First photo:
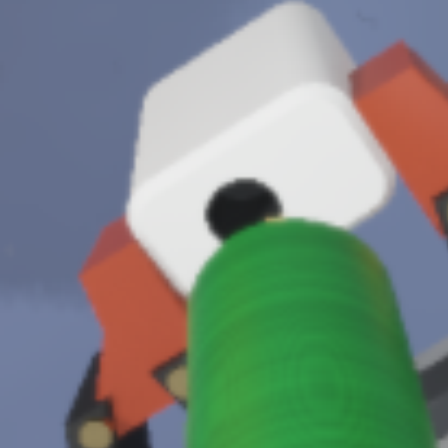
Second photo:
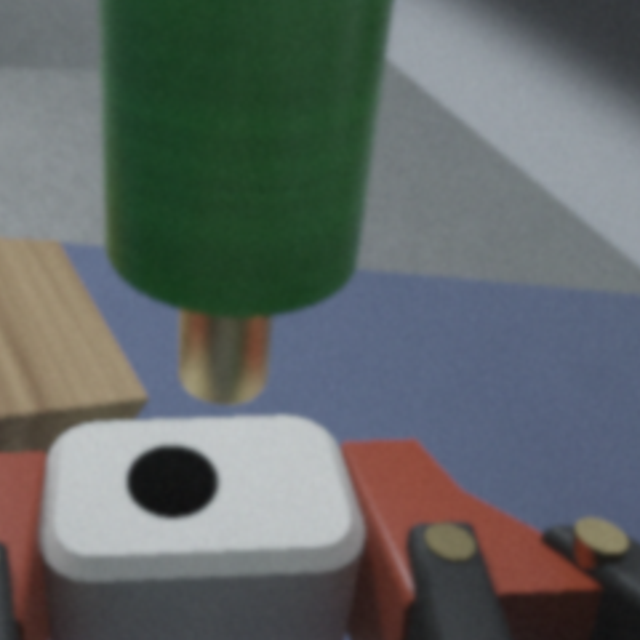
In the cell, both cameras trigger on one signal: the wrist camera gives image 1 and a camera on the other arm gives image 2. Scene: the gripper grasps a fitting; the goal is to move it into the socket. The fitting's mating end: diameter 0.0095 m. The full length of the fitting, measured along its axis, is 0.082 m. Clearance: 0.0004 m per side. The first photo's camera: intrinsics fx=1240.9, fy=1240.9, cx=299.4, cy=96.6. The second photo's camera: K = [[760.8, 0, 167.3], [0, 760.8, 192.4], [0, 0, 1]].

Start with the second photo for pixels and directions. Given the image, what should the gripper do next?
Move the fitting 5 mm to the left. Then push it straight in.
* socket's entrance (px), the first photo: (244, 214)
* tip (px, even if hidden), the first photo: (283, 248)
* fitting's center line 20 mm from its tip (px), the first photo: (294, 330)
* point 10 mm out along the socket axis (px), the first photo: (246, 246)
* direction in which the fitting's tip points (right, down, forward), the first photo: [-0.07, -0.33, 0.94]
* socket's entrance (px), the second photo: (172, 479)
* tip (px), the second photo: (222, 374)
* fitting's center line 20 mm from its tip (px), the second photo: (232, 207)
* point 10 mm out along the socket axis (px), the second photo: (173, 414)
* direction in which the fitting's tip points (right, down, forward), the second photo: [-0.01, 0.88, 0.47]
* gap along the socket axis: 16 mm
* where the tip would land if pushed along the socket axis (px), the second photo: (217, 481)
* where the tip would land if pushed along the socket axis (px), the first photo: (277, 197)
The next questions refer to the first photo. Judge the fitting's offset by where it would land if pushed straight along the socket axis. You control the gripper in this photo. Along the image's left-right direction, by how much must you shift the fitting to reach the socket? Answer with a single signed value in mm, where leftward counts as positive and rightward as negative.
+5 mm
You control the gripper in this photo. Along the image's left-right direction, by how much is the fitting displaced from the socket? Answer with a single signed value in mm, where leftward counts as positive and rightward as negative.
-5 mm
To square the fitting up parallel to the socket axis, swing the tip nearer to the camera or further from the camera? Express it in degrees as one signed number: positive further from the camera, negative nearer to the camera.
0
